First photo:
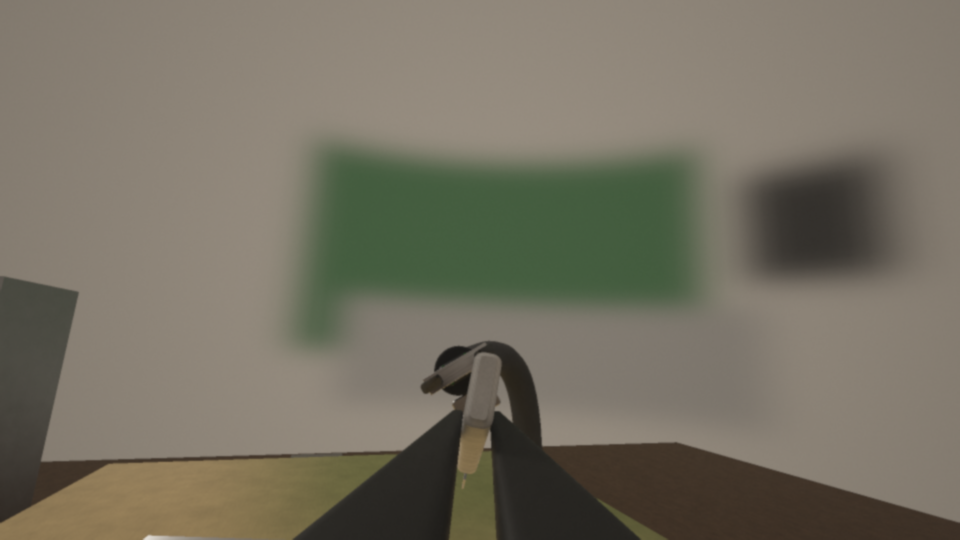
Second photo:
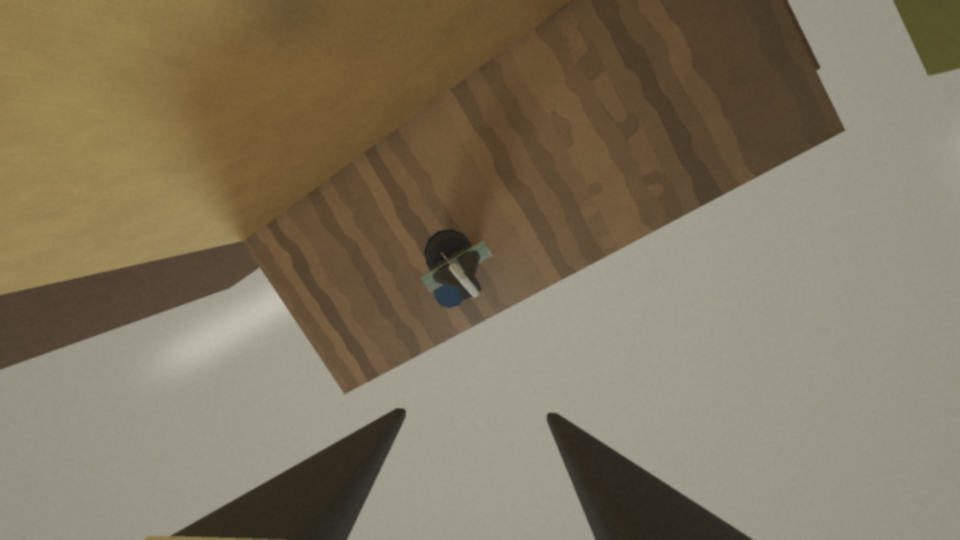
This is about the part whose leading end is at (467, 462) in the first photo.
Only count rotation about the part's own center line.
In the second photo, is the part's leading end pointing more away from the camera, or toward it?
toward
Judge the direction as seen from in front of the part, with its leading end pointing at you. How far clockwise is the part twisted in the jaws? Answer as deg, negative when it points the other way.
-9
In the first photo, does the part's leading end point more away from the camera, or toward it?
away
